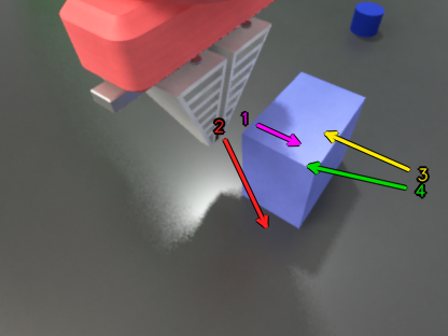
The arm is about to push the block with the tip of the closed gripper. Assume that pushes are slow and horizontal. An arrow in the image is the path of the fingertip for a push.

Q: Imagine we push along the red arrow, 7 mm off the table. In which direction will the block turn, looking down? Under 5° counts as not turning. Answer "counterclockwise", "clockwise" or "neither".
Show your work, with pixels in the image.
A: The push goes from (225, 140) to (265, 226).
In the image, it goes mostly down.
The center of mass is at (300, 149). Projected to the push's height, it's at (295, 170).
The push's line passes left of the center of mass.
Pushing down, left of the center of mass, turns it counterclockwise.
Answer: counterclockwise
